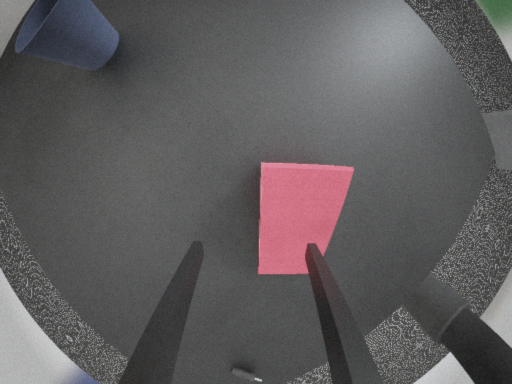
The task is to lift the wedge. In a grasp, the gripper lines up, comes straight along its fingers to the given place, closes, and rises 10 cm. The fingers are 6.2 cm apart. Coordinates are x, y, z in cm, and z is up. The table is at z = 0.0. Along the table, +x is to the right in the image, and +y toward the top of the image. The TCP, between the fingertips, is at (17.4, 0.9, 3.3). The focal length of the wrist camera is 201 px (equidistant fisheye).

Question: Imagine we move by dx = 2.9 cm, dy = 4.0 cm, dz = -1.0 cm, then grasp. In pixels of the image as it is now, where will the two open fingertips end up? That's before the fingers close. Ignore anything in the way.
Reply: (250, 179) and (348, 182)

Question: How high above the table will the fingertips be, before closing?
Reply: 2.3 cm

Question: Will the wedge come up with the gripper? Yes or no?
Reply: Yes

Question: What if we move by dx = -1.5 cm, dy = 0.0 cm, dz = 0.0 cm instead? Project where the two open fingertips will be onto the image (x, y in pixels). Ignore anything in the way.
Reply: (180, 246) and (281, 250)

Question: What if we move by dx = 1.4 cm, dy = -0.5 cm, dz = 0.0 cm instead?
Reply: (225, 256) and (325, 256)

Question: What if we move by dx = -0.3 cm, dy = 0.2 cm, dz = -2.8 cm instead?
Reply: (208, 229) and (293, 230)
